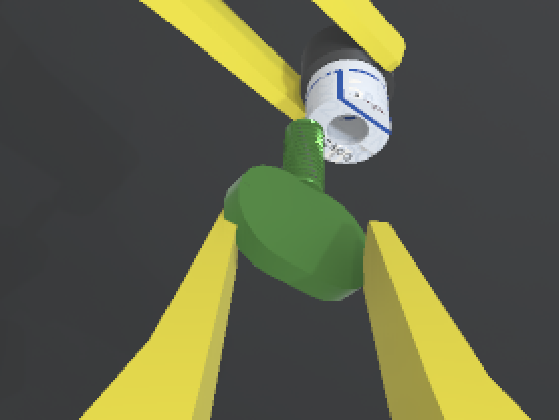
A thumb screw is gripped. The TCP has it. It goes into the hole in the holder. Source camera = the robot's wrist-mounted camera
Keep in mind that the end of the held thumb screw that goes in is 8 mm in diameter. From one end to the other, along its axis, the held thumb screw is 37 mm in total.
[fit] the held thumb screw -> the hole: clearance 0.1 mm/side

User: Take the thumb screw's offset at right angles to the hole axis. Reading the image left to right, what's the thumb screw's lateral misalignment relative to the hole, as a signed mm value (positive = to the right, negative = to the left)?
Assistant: -8.4 mm
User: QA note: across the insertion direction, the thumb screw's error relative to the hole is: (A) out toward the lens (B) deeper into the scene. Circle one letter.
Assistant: A
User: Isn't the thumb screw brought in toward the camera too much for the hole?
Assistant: Yes
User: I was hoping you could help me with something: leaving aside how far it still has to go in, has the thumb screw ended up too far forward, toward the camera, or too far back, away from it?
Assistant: forward
